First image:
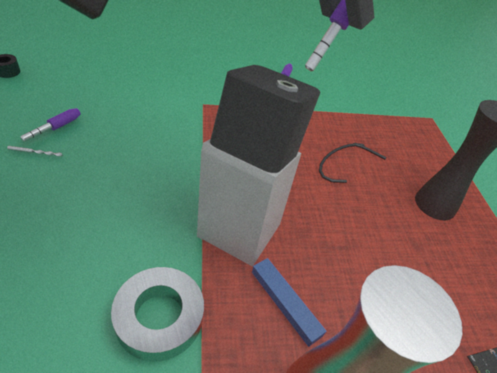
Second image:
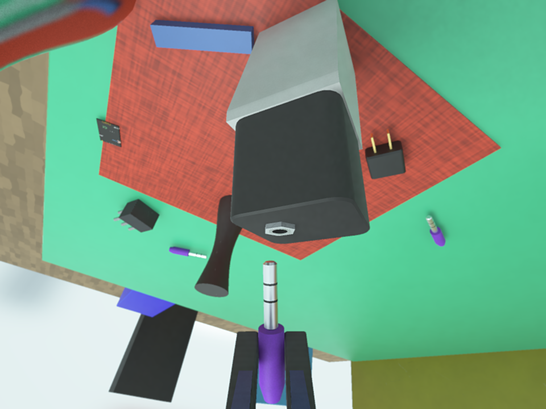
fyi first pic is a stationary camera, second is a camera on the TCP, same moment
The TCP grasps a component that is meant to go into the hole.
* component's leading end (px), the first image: (308, 69)
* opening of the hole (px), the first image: (287, 84)
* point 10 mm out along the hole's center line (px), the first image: (293, 68)
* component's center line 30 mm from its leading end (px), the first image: (337, 24)
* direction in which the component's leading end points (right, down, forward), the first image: [-0.54, 0.82, 0.18]
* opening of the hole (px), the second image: (279, 231)
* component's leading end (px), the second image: (270, 261)
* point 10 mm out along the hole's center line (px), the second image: (280, 254)
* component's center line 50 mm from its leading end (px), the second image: (271, 372)
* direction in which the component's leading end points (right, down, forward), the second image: [-0.02, -1.00, -0.03]
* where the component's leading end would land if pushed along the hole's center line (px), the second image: (270, 236)
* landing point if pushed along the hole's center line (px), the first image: (301, 87)
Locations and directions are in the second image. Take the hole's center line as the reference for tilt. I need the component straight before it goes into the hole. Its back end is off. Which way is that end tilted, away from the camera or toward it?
Away from the camera.
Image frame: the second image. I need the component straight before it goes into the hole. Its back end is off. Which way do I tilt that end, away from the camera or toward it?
Toward the camera.
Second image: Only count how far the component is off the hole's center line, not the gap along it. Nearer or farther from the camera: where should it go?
nearer
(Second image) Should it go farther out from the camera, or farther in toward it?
Farther in toward the camera, 9 mm.
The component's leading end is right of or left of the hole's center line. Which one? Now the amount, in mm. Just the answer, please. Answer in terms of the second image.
left, 4 mm
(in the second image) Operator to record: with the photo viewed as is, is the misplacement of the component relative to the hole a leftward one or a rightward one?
Leftward
